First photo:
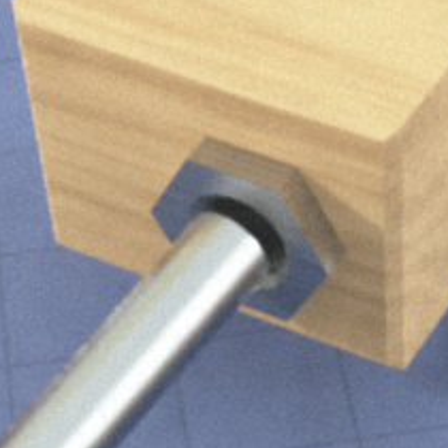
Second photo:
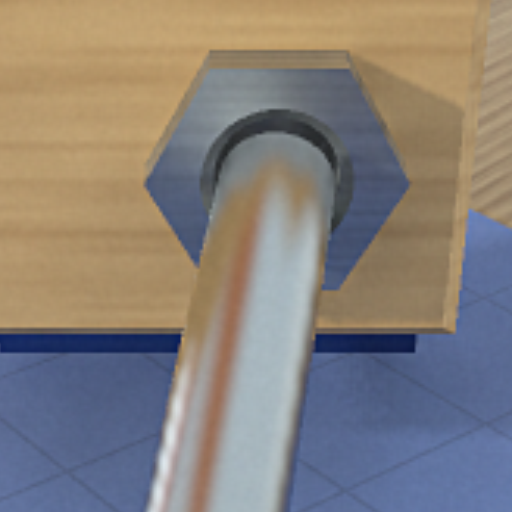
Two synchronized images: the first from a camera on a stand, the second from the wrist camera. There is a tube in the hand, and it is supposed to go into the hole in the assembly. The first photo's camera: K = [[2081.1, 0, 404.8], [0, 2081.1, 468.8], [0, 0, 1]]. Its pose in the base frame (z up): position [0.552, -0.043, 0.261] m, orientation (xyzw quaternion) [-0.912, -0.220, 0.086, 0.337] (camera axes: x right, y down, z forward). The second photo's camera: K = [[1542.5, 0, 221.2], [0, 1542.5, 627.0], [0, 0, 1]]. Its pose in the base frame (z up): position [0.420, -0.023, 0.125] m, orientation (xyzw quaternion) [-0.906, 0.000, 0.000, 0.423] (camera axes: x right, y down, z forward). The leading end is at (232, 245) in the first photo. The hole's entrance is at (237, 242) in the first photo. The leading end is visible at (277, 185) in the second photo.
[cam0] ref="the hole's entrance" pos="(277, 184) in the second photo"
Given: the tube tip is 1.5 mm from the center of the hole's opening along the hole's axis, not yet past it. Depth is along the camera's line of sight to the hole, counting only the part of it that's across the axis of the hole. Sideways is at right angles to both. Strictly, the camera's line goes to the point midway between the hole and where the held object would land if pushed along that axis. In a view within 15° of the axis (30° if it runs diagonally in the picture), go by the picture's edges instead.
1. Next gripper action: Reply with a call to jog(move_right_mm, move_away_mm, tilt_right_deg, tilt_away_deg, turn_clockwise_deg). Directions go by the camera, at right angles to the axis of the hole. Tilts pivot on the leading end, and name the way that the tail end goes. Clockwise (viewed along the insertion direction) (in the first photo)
jog(0.4, 0.5, 2, -11, 0)
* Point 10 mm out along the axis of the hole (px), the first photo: (202, 285)
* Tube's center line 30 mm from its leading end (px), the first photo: (104, 390)
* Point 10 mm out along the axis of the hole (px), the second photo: (279, 223)
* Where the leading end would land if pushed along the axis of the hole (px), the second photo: (276, 179)
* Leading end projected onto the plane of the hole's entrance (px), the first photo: (237, 239)
